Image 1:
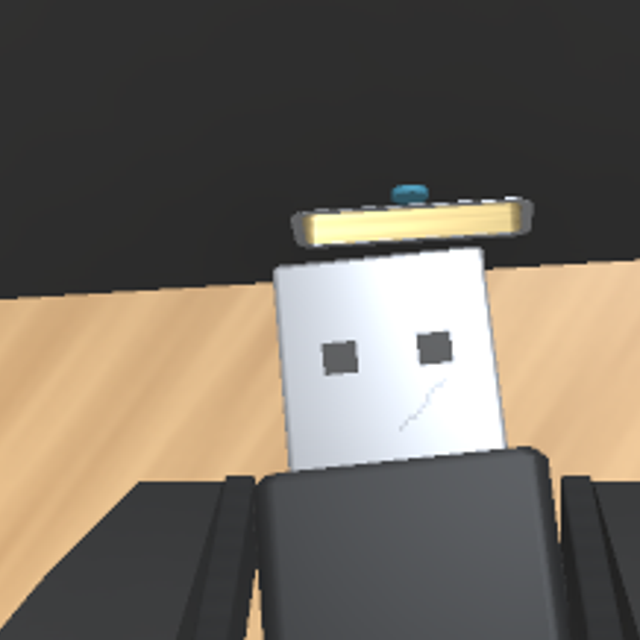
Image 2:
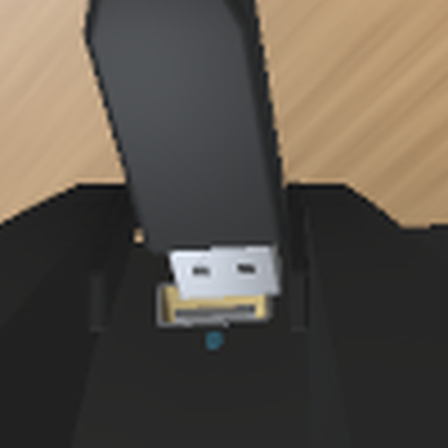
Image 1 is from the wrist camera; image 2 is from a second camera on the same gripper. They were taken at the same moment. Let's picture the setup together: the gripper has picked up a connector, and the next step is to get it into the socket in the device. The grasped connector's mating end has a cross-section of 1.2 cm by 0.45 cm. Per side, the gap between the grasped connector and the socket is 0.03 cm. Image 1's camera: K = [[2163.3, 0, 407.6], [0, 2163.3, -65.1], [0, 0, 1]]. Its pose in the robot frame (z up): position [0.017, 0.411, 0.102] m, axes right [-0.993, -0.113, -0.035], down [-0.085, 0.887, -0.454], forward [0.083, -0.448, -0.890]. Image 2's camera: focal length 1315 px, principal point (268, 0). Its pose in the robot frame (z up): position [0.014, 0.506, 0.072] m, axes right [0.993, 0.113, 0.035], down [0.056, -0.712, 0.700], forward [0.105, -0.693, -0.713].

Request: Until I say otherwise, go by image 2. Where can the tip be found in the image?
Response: (230, 281)
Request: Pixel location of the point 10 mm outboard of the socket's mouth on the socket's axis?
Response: (206, 253)
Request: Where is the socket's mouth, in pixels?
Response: (213, 301)
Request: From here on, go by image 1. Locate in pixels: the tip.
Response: (377, 267)
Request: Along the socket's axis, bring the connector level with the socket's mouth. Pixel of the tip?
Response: (376, 233)
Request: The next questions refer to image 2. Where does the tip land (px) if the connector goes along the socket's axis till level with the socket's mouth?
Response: (231, 290)
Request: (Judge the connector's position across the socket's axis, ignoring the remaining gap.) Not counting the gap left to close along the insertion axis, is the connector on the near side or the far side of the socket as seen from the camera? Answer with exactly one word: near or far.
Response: far
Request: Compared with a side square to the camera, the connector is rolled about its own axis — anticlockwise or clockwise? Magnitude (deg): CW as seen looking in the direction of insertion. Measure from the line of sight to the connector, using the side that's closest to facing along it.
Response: Clockwise, 12°
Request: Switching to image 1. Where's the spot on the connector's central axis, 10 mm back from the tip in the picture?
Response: (395, 439)
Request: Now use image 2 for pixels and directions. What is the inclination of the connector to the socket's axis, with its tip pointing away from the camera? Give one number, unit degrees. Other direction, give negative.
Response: -1
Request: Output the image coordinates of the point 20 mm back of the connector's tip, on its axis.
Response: (207, 177)
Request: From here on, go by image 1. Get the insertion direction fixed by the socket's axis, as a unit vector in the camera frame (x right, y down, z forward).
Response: [-0.05, -0.89, 0.46]
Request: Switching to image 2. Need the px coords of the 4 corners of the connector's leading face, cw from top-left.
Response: (181, 268), (280, 262), (280, 294), (180, 300)
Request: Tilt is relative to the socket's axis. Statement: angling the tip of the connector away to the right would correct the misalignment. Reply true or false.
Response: false
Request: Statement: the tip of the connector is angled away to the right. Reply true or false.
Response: true
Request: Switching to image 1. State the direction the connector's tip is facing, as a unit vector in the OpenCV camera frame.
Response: [-0.11, -0.89, 0.44]
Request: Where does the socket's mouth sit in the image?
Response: (412, 223)
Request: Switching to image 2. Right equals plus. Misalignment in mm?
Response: 2 mm
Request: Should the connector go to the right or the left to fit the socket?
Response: It should go to the left.
